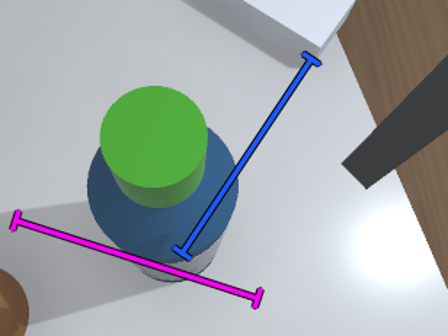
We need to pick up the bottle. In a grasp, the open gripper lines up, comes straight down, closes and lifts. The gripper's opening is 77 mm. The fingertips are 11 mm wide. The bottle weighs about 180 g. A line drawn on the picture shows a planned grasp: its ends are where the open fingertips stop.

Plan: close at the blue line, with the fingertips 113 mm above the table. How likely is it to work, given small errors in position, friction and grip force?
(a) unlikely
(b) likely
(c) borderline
a
